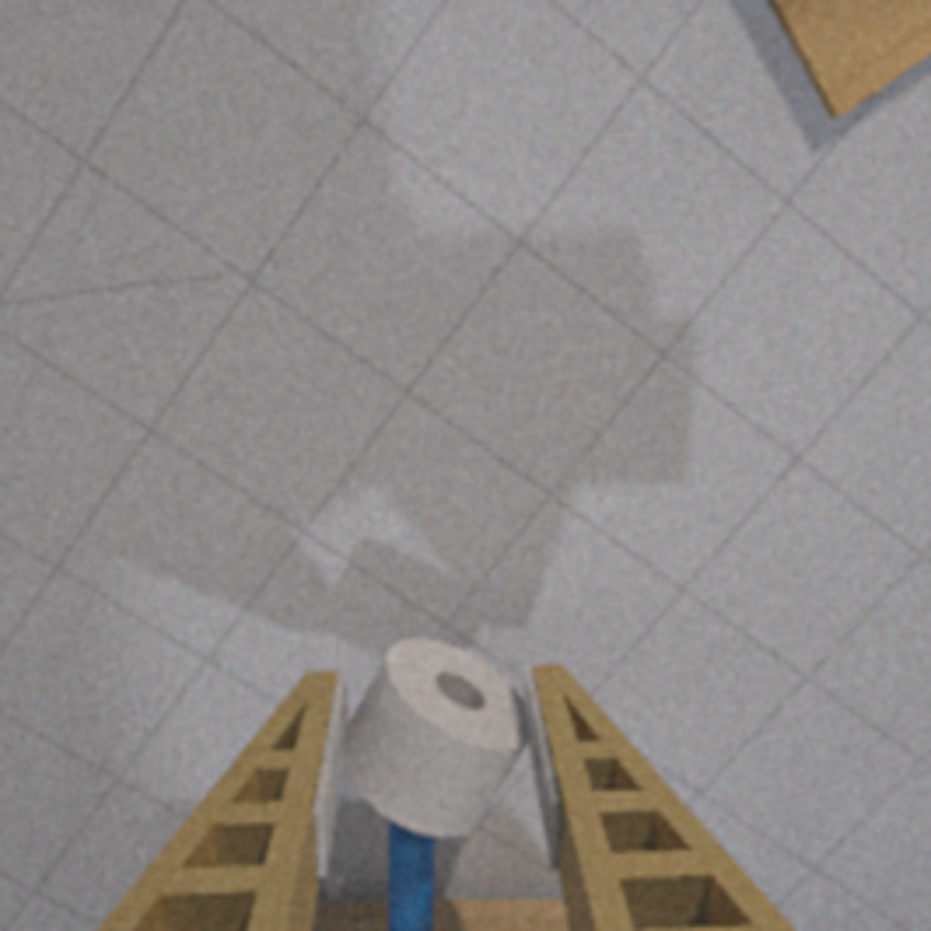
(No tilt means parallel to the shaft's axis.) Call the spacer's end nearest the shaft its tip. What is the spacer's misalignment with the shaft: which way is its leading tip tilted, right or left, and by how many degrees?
Left, 26 degrees
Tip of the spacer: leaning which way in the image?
Left
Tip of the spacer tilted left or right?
Left
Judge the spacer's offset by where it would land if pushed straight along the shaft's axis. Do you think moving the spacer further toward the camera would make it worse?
Yes
